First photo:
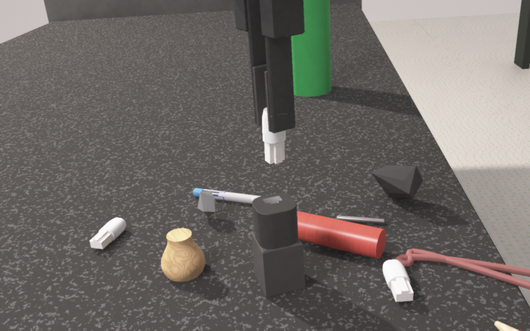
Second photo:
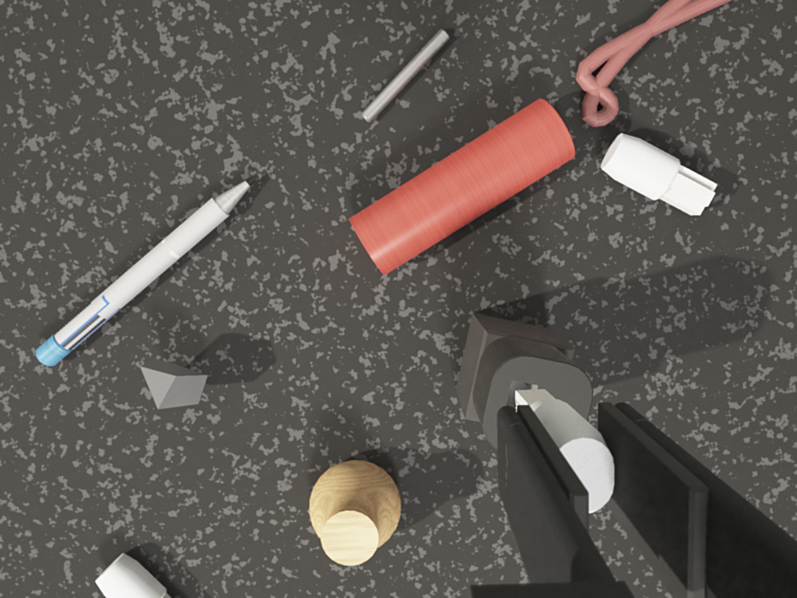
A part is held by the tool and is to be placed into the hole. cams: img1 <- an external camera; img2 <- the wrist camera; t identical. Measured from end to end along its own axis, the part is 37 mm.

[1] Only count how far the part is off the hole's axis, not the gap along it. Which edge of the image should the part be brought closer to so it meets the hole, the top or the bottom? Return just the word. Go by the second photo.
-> bottom
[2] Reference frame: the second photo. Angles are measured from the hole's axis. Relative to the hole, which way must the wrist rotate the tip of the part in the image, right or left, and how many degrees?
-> Right, 2.7 degrees
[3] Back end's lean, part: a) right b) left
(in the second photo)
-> a
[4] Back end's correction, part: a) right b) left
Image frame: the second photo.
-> b
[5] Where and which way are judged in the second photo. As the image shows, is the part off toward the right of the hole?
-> No
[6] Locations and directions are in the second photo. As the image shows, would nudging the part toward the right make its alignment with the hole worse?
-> No
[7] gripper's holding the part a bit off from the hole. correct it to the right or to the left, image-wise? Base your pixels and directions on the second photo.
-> to the right
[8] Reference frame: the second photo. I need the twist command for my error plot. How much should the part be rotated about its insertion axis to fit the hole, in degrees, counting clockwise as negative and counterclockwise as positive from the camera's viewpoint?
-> -13.4°
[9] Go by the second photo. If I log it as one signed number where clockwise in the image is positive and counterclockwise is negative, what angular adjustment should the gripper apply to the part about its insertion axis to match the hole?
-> 13.4°
